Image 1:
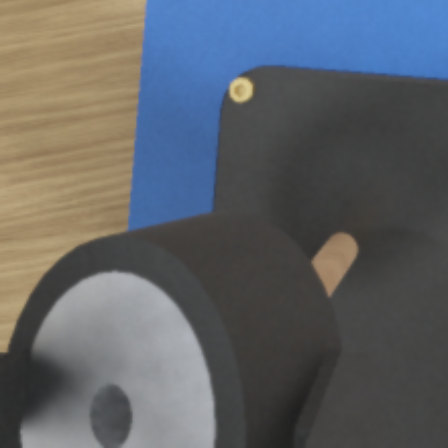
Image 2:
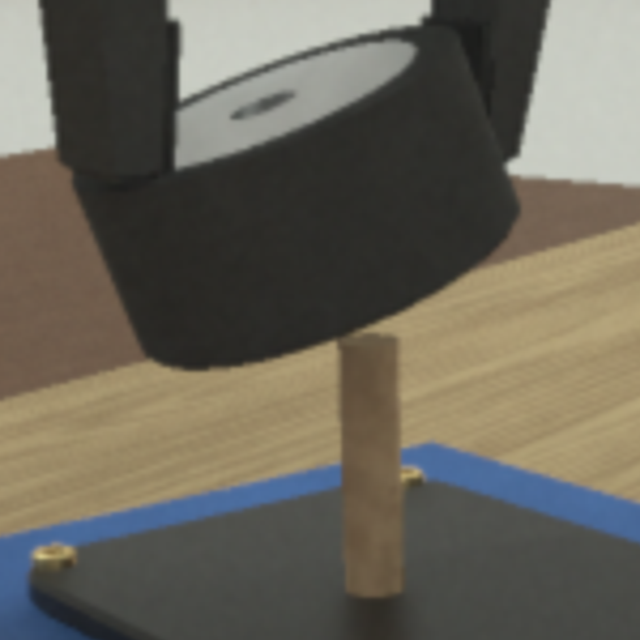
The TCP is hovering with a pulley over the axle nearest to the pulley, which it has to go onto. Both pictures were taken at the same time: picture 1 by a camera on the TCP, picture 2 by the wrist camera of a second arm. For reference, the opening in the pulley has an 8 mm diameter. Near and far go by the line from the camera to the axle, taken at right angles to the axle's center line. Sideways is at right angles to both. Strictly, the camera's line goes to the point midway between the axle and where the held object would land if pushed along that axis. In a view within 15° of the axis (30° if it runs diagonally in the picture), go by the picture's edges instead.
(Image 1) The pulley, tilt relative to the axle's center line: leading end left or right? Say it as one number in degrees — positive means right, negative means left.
20
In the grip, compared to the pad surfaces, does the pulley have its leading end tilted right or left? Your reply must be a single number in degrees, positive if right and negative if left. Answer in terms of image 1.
23
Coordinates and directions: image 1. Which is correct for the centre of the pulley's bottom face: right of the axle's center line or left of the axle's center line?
Left
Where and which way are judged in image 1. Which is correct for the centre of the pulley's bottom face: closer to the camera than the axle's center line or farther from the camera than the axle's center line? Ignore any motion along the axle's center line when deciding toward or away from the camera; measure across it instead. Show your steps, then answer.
Image 1: leading end at (228, 357), axle at (291, 318)
Image 2: leading end at (331, 278), axle at (368, 340)
Let g be the gap along the axis, d the offset away from image 1's camera, and s the offset to the right in image 1
s ≈ -4.4 mm
In image 1 it looks 9.8 mm out along the axis: 0.53 g + 0.85 d + 0.03 s = 9.8
In image 2 it looks 7.1 mm out along the axis: 0.98 g - 0.22 d + 0.01 s = 7.1
Solving: g = 8.7 mm, d = 6.3 mm
Answer: Farther
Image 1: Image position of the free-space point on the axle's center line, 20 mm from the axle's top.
(241, 386)
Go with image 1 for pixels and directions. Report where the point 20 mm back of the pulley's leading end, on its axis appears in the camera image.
(121, 411)
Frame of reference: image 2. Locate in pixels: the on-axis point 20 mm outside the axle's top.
(364, 171)
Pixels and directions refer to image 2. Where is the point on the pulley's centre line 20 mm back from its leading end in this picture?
(268, 118)
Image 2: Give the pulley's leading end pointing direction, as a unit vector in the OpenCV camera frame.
[0.34, 0.92, 0.21]
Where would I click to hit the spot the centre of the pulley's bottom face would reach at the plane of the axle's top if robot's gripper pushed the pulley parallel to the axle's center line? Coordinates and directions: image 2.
(333, 353)
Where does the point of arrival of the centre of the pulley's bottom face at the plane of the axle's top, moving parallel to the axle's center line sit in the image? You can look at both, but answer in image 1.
(250, 329)
